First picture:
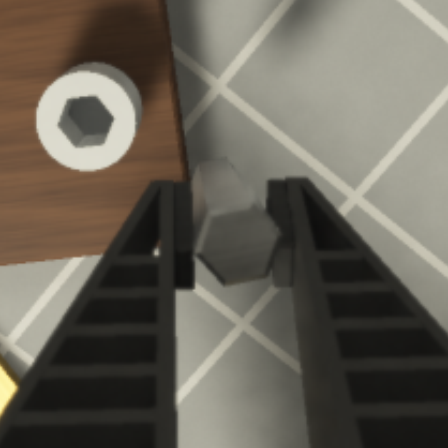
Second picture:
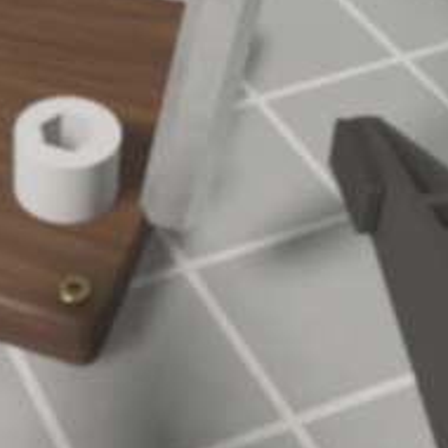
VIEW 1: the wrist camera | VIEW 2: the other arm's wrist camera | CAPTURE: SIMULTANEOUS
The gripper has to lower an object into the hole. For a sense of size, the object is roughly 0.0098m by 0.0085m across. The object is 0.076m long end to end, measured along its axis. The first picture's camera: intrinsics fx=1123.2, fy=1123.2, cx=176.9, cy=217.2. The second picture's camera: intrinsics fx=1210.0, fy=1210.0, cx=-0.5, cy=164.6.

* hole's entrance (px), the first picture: (85, 121)
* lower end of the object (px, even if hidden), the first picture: (216, 183)
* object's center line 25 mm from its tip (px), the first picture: (221, 197)
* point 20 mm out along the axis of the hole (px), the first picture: (68, 144)
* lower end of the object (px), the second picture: (170, 213)
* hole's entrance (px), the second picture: (67, 131)
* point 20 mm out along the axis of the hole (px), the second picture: (71, 35)
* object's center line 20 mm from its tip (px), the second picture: (197, 107)
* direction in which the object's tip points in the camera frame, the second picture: [-0.11, 0.79, 0.61]
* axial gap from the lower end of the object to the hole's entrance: 1.2 mm
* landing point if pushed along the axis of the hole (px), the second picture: (169, 219)
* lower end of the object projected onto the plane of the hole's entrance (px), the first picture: (217, 181)
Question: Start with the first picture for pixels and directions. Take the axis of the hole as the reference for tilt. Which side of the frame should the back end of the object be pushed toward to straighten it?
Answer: Left
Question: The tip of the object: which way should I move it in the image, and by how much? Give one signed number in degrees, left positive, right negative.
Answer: -3°
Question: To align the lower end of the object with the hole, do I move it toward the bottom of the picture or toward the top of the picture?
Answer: up
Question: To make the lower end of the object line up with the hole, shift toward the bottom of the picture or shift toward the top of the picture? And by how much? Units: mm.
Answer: 10.4 mm up
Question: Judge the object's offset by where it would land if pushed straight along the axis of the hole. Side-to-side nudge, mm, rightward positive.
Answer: -23.1 mm
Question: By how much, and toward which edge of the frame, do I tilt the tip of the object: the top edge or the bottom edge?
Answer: 8° toward the top edge
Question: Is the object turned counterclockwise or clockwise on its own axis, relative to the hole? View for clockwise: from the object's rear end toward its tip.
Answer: counterclockwise
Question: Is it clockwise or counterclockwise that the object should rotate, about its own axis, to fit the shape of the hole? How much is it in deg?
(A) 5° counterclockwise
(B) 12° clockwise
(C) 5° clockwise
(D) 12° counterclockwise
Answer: C
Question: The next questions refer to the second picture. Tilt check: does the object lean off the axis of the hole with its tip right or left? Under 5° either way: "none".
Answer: left
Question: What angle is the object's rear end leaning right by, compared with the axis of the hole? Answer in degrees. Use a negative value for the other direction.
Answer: 6
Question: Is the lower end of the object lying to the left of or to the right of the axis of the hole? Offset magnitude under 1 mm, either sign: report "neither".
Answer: right
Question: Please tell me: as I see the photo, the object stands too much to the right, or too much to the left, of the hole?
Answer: Too much to the right
